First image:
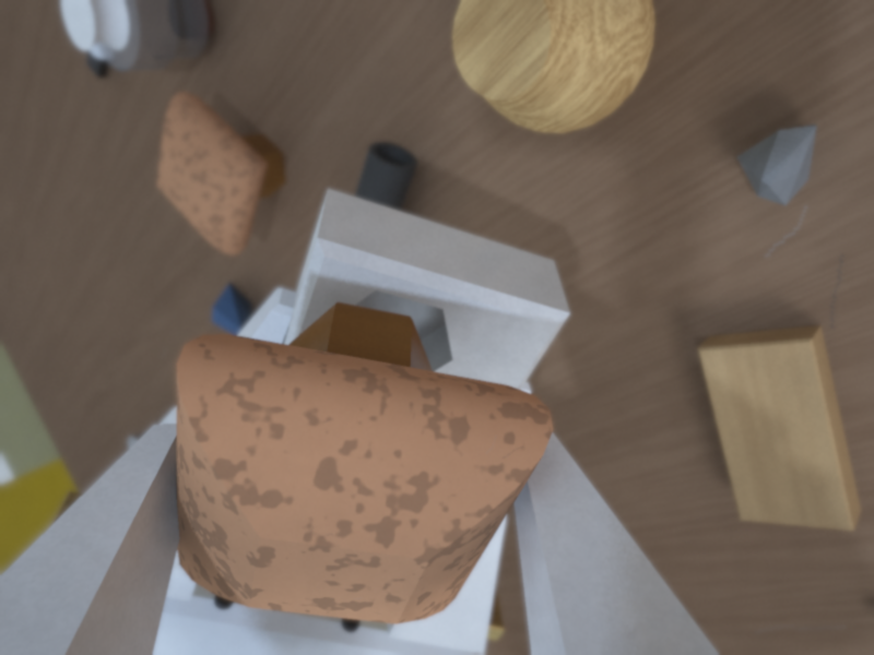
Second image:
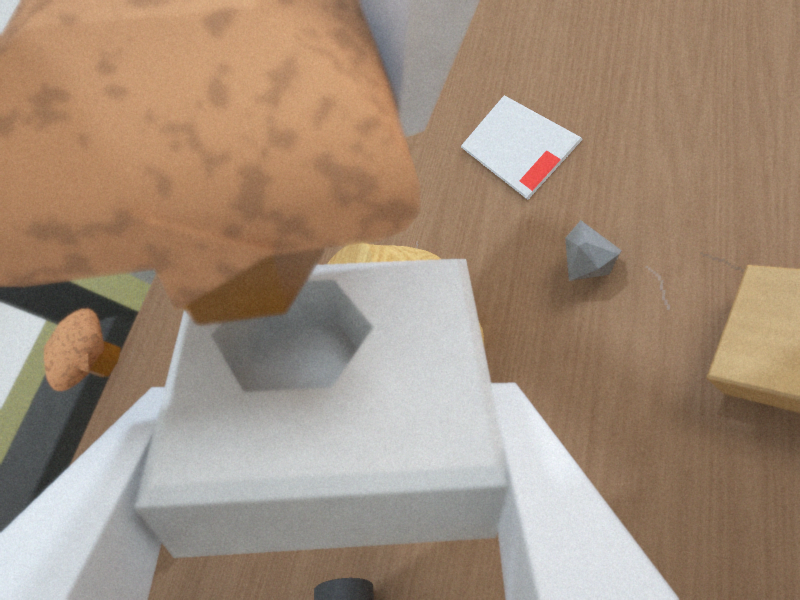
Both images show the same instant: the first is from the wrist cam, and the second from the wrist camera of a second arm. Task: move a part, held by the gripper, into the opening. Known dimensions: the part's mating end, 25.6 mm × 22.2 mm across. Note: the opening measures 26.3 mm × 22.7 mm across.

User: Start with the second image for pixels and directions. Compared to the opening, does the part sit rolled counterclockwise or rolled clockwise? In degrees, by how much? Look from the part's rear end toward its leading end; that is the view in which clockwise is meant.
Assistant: 6° counterclockwise
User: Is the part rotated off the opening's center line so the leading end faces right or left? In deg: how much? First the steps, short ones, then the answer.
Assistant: Leading end at [243, 267]
30 mm back along its center line: [188, 89]
If it were straight, that would be at [193, 83]
The difference has a component of 6.5 px left
At about 8.88 px/mm, that's 6.5 / 8.88 = 0.7 mm
Its rear end leans asin(0.7 / 30) = 1° that way, so its leading end points right
=> 1° right
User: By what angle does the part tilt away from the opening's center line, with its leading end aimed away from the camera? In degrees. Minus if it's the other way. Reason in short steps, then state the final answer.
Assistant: If it were straight, the part would be seen about 48° from end-on
It's seen about 46° from end-on
Its rear end leans 48 - 46 = 2° towards the camera, so its leading end points away from the camera
=> 2
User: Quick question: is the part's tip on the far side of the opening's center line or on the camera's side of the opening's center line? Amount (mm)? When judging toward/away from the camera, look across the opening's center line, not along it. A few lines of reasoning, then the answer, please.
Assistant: The second image: leading end at [243, 267], opening at [292, 331]
The first image: leading end at [362, 353], opening at [390, 343]
Let g be the gap along the axis, d the offset away from the second image's camera, and s the offset to the right in the second image
s ≈ -5.1 mm
In the second image it looks 11.3 mm out along the axis: 0.65 g + 0.76 d + 0.03 s = 11.3
In the first image it looks 1.8 mm out along the axis: 0.66 g - 0.75 d + 0.03 s = 1.8
Solving: g = 10.2 mm, d = 6.4 mm
=> 6.4 mm to the far side
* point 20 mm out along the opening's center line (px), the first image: [387, 420]
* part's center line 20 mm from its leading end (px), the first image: [351, 444]
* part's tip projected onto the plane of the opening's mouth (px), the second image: [255, 311]
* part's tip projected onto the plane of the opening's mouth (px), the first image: [365, 316]
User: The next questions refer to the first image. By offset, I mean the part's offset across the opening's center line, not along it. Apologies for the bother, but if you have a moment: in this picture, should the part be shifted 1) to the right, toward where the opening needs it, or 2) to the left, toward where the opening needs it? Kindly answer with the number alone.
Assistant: 1
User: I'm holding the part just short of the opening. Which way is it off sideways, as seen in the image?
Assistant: Left.
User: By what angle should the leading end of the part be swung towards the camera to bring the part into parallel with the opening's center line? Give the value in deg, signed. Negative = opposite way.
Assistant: -2
